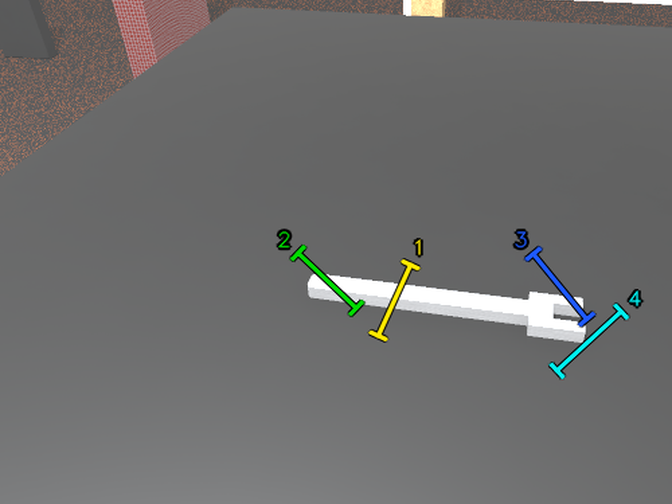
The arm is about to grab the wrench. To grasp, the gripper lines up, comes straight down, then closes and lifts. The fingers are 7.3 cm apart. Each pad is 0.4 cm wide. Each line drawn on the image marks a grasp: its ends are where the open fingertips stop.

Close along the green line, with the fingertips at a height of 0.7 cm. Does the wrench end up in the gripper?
No.
